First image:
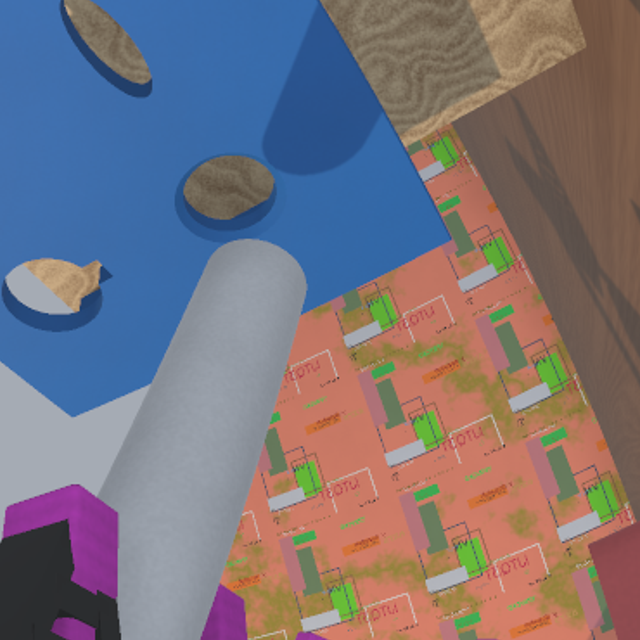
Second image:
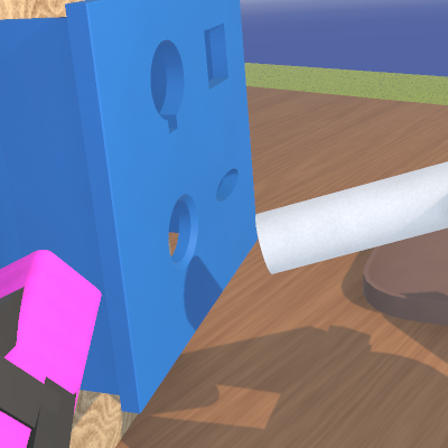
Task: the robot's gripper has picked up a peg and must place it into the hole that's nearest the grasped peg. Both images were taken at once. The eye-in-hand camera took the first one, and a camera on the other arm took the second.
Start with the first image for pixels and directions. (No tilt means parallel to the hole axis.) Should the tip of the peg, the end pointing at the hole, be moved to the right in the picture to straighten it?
No
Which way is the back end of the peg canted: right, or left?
It's canted left.
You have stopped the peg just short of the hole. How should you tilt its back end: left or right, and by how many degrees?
Right, 18°
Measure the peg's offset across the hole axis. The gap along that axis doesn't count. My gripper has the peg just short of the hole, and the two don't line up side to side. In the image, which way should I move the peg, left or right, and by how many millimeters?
Left, 2.3 mm
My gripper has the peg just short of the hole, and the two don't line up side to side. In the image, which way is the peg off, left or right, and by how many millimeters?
Right, 2.3 mm
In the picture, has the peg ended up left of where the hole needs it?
No
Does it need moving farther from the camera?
Yes.
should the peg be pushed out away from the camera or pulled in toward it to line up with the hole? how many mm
pushed out away from the camera, 0.9 mm
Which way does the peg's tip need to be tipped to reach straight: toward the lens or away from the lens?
Toward the lens, by 8°.
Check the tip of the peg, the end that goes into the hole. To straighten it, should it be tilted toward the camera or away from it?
Toward the camera
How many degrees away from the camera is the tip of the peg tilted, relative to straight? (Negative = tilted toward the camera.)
8°
